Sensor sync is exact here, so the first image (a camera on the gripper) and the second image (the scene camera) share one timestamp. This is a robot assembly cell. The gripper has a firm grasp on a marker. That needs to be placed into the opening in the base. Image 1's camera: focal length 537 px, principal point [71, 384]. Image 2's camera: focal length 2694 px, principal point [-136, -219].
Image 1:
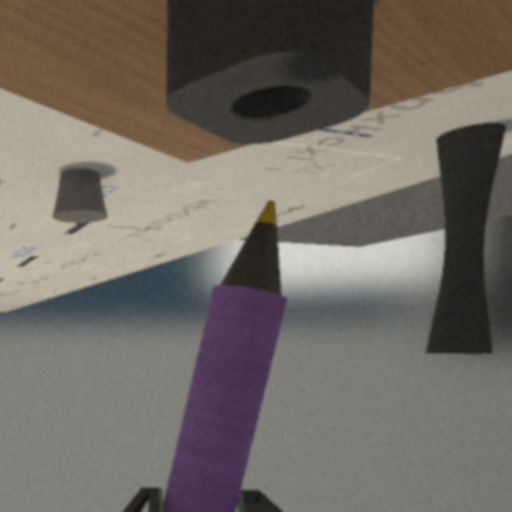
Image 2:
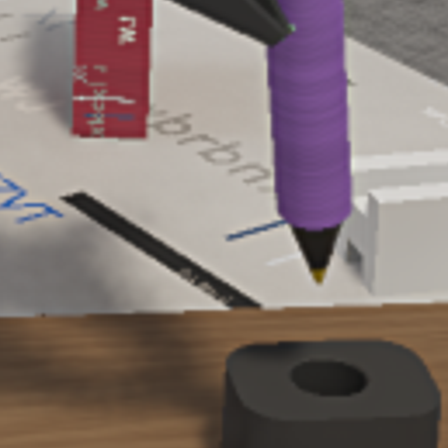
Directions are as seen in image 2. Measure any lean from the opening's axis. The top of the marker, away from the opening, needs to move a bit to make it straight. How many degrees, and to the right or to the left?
5.3° to the right

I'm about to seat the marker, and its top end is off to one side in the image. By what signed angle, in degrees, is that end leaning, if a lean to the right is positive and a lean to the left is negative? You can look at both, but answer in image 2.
-5.3°

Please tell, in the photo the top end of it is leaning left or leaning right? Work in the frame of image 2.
left

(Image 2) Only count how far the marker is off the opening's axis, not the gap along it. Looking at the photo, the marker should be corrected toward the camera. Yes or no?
Yes

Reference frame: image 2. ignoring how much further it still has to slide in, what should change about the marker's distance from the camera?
make it closer

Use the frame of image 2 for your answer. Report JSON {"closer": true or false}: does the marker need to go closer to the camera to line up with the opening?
{"closer": true}

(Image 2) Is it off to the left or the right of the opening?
left

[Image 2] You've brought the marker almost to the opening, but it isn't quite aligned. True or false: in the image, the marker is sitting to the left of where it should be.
True

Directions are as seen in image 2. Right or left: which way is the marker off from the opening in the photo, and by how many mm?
Left, 3 mm

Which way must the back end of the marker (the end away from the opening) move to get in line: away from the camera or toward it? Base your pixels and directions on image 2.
Away from the camera
